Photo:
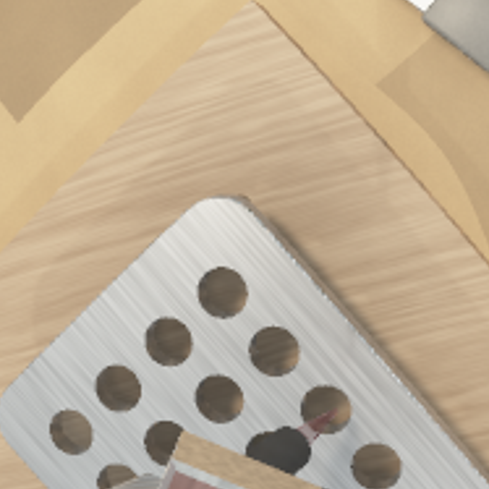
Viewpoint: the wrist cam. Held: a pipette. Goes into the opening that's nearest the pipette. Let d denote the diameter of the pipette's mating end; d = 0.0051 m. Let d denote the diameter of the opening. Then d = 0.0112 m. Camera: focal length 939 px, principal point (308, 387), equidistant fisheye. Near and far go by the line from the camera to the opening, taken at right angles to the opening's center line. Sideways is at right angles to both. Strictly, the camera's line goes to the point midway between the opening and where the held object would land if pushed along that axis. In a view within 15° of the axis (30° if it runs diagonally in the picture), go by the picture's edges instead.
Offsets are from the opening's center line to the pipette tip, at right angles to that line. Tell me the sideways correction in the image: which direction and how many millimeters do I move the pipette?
Left, 2 mm
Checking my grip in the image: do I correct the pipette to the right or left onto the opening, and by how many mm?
Left, 2 mm
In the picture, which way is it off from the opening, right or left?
right
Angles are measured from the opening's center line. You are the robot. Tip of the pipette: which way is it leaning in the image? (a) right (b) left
a
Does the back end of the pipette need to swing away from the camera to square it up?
No
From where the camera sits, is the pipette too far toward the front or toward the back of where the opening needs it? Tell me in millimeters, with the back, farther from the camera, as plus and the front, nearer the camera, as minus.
-4 mm
